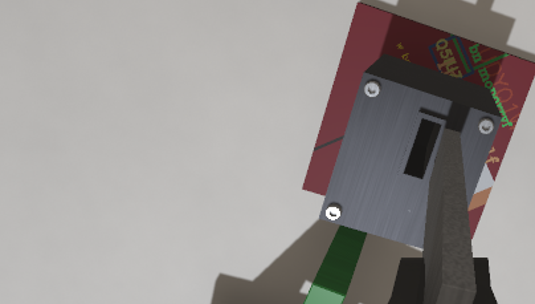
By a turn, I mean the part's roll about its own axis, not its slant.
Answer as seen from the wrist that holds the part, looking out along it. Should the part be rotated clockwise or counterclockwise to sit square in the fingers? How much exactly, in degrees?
16° counterclockwise

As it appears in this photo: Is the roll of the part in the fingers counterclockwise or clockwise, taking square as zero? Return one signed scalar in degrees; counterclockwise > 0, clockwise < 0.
-16

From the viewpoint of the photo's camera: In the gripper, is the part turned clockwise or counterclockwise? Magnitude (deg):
16° clockwise

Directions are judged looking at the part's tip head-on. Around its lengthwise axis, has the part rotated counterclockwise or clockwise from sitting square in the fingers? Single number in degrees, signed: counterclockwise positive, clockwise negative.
16
